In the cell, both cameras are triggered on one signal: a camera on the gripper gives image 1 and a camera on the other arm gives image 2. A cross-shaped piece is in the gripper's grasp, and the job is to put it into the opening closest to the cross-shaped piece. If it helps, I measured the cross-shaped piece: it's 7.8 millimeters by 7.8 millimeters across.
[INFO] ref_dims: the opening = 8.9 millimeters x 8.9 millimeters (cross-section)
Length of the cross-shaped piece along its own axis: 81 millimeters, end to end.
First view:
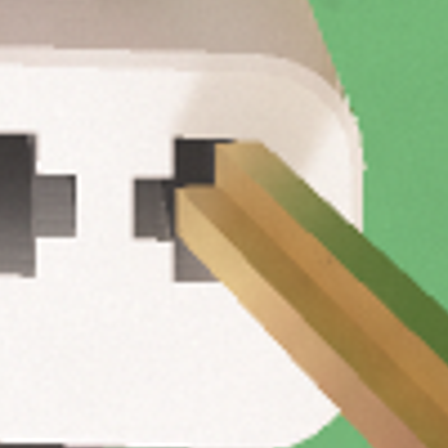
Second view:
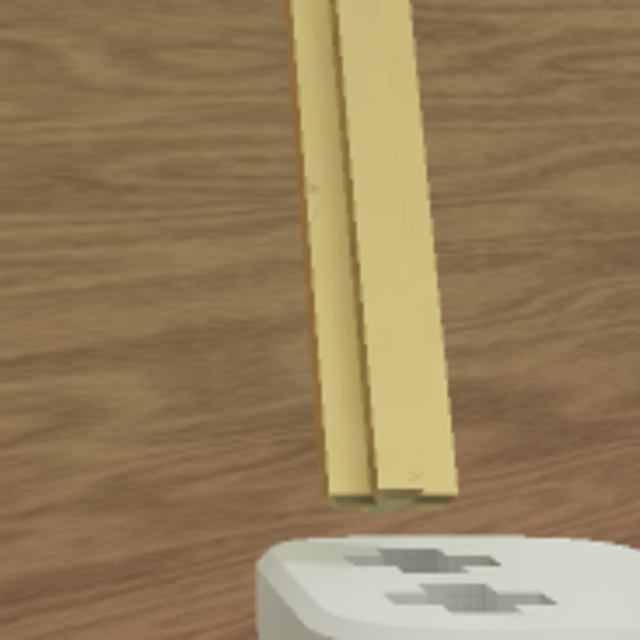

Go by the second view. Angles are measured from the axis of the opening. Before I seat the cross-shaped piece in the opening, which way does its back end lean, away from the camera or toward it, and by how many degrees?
Away from the camera, by 14.2 degrees.
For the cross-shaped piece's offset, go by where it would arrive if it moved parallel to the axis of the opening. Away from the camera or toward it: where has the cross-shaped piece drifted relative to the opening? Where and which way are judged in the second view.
Away from it
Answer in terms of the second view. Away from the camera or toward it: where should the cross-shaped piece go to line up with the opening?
Toward it
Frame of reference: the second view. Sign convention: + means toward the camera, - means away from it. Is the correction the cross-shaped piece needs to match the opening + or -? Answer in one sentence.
The correction is +.
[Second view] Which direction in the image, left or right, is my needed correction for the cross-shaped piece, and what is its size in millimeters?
Right, 2 mm
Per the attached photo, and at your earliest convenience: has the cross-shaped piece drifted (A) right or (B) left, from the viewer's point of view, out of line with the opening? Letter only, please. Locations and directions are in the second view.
B
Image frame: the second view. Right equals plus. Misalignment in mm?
-2 mm
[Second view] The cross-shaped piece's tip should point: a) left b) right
a
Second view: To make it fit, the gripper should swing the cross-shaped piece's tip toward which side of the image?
Left
